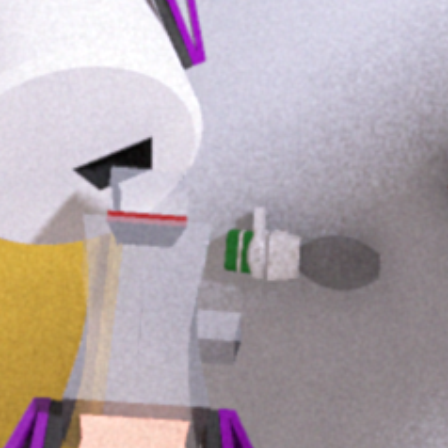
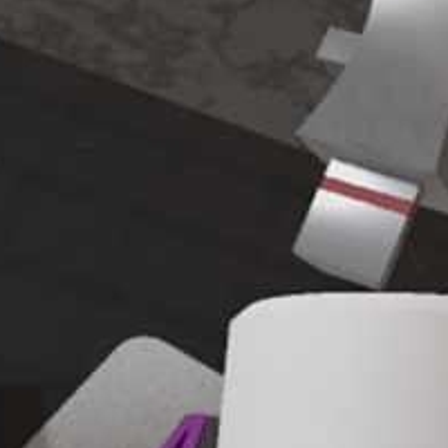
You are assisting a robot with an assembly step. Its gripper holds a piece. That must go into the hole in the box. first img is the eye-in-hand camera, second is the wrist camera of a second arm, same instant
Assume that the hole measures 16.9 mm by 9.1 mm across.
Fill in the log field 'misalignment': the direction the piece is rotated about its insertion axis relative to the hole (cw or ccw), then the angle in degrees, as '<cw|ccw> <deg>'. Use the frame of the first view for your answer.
cw 19.9
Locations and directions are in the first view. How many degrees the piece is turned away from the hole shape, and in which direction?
19.9° clockwise
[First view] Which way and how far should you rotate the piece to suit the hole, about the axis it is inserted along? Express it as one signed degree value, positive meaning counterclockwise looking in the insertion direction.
+19.9°
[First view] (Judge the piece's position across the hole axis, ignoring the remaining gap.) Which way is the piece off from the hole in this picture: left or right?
right
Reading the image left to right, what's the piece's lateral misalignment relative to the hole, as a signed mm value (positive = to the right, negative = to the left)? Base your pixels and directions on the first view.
+4.6 mm
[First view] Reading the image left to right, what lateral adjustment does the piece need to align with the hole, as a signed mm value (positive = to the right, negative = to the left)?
-4.6 mm
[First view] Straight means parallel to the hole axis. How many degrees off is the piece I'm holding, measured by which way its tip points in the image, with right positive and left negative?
18.7°
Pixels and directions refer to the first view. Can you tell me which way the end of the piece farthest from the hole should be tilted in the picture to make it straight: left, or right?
Right
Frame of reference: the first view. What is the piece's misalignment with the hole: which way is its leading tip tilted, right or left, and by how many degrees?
Right, 18.7 degrees
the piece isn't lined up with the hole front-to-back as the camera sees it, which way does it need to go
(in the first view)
back, away from the camera
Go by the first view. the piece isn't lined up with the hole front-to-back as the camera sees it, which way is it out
forward, toward the camera
